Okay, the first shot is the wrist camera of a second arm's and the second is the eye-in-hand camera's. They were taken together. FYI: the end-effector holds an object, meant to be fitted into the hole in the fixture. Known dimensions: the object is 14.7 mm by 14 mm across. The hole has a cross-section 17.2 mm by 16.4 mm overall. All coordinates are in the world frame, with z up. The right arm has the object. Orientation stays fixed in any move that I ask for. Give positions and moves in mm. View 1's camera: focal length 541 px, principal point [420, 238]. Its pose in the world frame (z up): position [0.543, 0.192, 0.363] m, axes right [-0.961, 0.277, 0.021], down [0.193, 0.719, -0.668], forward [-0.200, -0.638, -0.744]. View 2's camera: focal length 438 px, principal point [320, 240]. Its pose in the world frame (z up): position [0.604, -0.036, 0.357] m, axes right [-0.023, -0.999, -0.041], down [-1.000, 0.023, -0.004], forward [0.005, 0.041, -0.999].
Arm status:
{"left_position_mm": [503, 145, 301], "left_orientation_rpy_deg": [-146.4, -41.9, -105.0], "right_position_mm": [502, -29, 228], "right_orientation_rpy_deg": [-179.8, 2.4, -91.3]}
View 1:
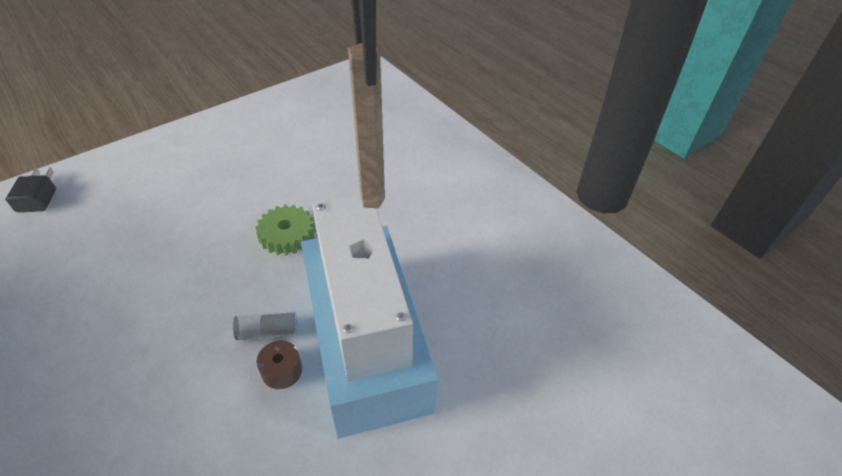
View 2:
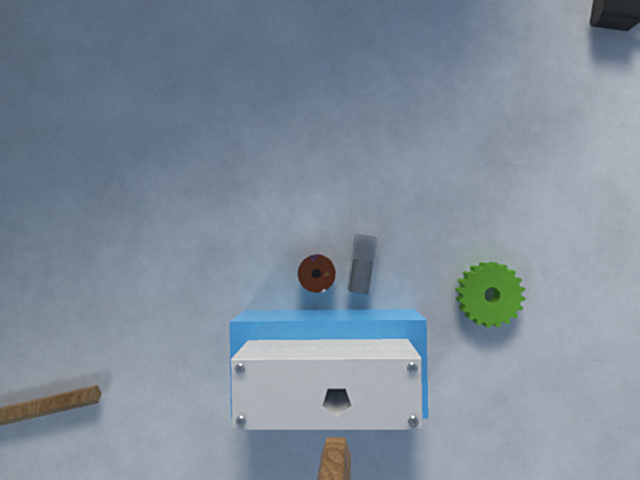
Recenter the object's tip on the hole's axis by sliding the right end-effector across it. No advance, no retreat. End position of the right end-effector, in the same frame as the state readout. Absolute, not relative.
[511, -29, 228]
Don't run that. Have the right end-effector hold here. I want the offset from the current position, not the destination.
[0, 0, 0]
